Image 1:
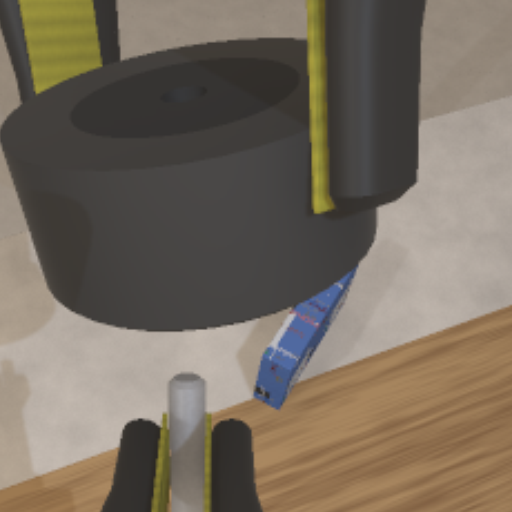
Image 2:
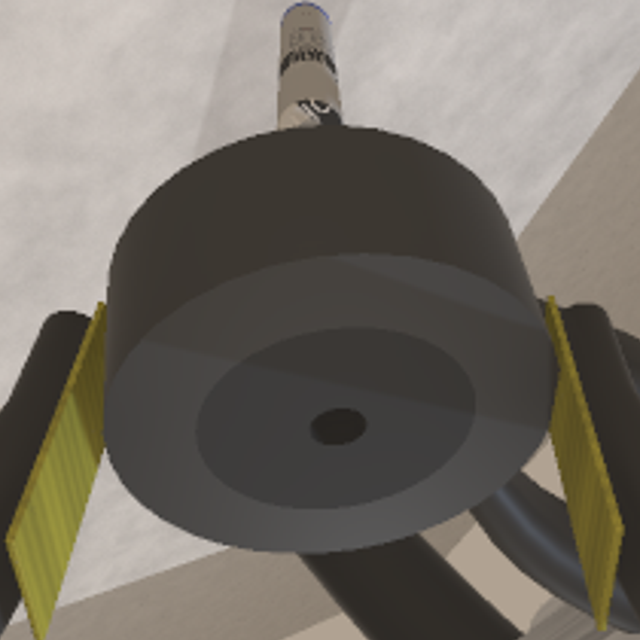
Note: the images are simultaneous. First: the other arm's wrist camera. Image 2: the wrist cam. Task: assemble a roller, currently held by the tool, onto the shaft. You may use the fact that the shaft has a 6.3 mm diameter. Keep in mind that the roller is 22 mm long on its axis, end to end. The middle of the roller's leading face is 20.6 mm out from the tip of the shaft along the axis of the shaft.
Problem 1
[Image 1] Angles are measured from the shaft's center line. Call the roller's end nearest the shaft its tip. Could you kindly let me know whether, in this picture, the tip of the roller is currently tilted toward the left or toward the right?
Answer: The tip is tilted toward the right.

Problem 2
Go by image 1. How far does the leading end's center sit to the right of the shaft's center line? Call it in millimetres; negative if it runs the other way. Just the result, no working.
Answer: +3.7

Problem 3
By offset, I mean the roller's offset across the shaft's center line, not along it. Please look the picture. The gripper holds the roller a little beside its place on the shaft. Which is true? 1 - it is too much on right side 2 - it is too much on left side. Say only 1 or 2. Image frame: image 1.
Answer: 1

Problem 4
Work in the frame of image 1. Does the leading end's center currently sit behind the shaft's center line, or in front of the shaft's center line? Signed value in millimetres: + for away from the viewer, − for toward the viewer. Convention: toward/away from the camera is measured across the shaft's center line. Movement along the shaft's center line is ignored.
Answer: +3.9

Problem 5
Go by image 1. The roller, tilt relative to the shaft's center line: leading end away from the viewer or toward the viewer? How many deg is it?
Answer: 15 degrees away

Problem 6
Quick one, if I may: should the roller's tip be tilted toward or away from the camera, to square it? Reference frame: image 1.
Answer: Toward

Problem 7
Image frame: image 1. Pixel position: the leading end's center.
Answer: (208, 243)

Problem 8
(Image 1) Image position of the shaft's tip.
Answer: (186, 377)

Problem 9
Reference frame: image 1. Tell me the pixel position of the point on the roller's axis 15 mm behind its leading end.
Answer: (192, 145)

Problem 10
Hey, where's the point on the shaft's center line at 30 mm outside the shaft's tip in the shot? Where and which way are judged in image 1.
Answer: (183, 182)

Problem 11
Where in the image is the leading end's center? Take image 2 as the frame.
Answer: (316, 294)

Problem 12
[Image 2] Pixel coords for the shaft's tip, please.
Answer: (316, 264)

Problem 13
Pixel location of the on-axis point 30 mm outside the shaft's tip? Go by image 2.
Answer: (321, 367)

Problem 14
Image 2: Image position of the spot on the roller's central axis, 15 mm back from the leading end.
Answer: (330, 381)

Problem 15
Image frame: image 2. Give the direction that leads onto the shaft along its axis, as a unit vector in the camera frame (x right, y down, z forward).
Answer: [-0.08, -0.52, 0.85]

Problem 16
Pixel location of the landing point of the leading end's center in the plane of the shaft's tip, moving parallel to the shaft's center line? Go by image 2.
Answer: (313, 230)

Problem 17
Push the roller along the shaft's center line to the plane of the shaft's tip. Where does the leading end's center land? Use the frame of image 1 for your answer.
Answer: (209, 369)

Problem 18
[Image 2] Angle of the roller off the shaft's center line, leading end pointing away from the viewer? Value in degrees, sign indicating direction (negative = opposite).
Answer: -17
